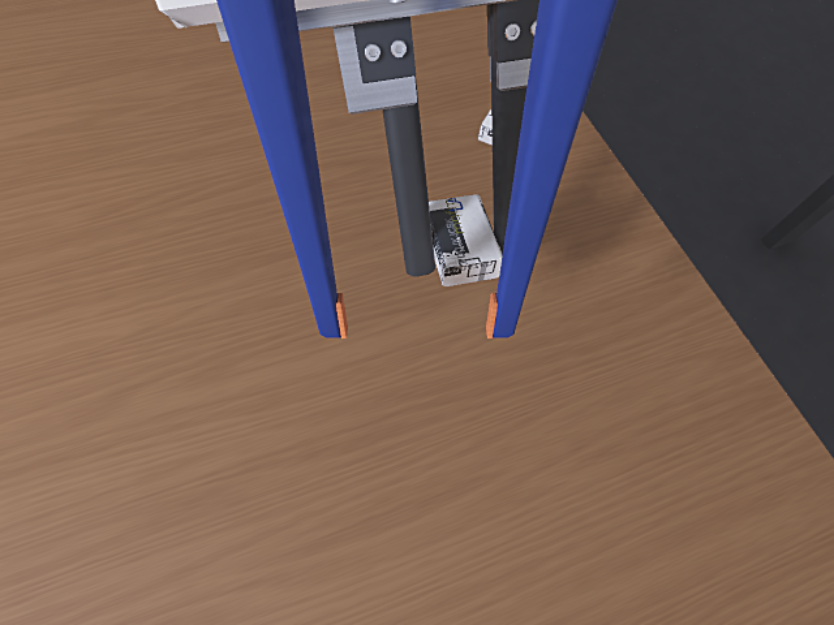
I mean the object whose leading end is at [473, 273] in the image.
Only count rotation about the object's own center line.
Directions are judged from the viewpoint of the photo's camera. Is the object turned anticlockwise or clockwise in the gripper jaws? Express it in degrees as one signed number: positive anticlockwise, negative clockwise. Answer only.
-4
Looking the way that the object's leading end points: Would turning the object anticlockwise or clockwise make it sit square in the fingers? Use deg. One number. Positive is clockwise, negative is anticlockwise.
4
